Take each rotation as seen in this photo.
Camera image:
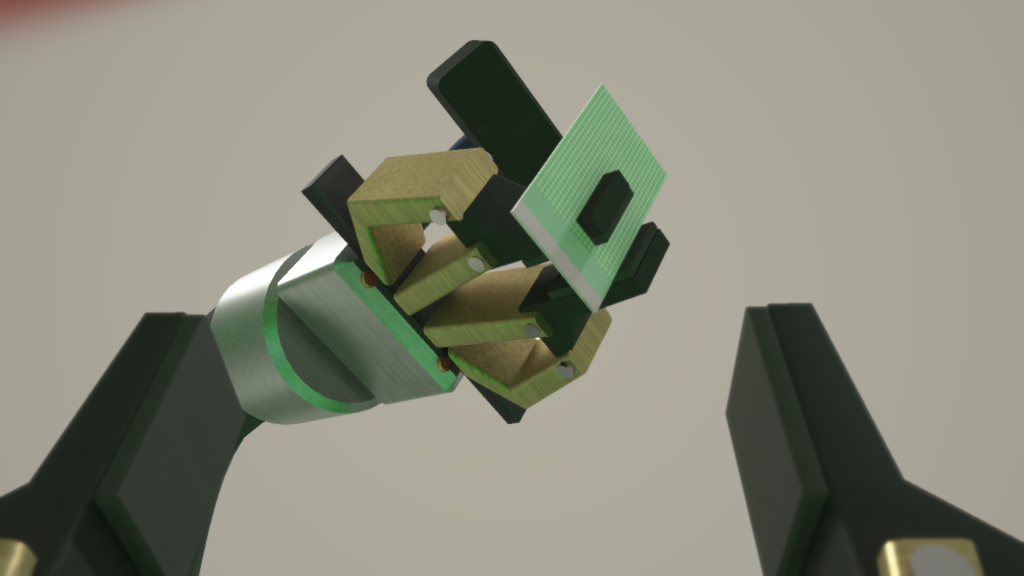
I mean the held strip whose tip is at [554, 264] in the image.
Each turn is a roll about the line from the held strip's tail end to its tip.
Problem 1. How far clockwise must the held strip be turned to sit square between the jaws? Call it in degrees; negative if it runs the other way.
2.0
